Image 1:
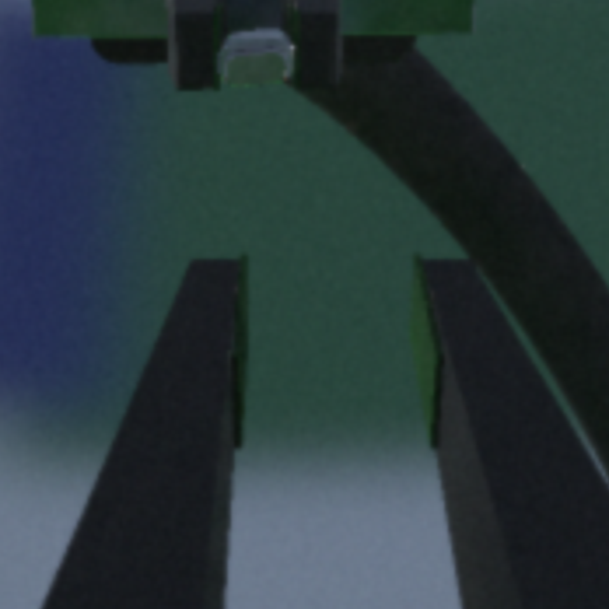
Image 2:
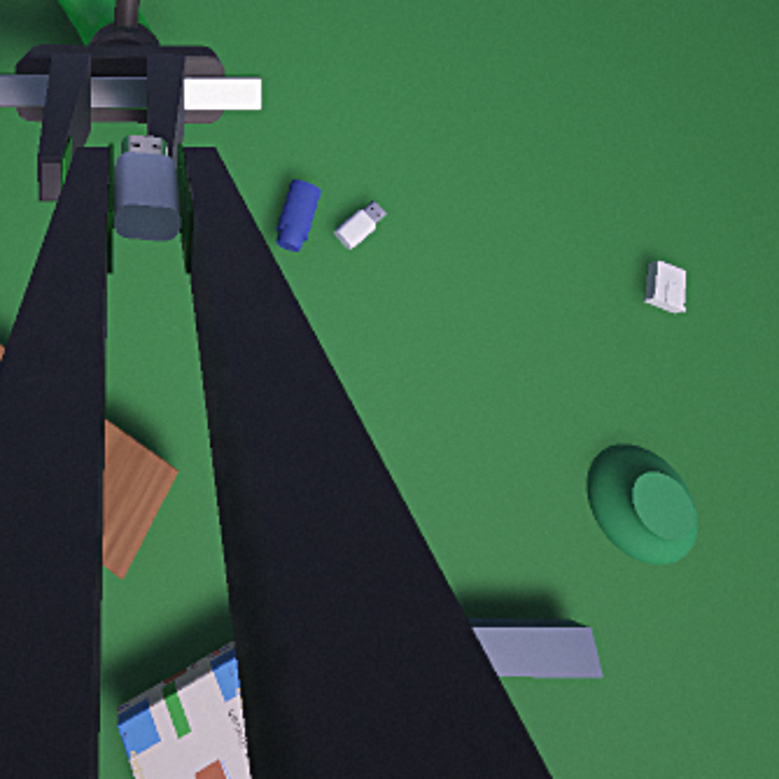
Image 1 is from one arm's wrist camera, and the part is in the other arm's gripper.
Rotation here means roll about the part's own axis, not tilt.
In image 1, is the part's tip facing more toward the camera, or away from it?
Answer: Toward
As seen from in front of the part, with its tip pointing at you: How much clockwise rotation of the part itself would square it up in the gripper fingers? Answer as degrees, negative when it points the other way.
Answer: 6
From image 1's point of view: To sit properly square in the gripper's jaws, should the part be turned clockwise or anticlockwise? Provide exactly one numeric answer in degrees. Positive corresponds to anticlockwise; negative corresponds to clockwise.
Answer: -6
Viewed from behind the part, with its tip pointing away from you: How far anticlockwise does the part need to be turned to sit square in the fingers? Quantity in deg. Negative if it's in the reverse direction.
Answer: 6
